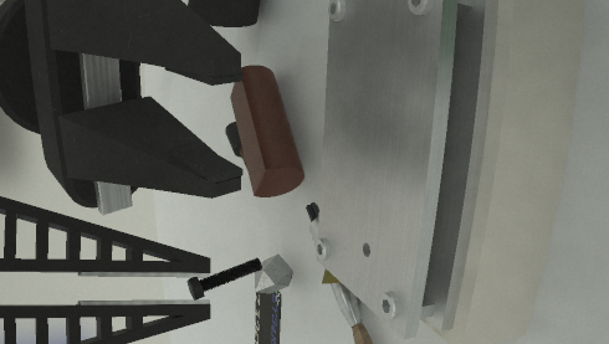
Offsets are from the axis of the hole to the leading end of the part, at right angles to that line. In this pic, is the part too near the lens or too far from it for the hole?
Too far

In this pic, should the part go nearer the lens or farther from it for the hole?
Nearer

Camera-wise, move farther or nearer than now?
Nearer

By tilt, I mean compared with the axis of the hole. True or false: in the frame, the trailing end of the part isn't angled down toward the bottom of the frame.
False

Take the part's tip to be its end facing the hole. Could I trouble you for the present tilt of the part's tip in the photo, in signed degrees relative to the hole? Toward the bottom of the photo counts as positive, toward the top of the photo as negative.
-13.3°

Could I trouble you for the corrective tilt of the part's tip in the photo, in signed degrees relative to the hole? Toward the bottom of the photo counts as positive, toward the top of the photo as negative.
+13.3°
